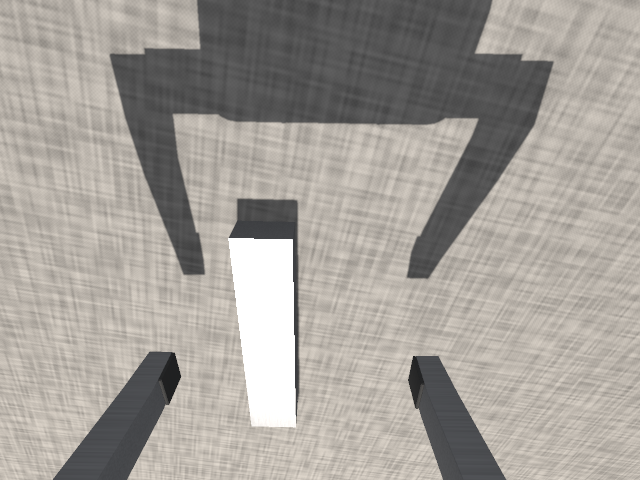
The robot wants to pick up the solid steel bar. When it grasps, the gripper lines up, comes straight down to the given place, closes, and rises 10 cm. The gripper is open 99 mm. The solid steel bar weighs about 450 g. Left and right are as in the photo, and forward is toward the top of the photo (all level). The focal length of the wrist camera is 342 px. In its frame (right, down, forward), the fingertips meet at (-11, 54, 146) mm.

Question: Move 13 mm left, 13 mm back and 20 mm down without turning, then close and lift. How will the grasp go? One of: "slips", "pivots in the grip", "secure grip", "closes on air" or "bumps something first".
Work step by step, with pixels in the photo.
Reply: Open fingertips: (172, 350) and (370, 353)
Their height above the table: 20 mm
Way in: clear.
Between the pads: nothing. They close 3 mm short of it.
Answer: closes on air
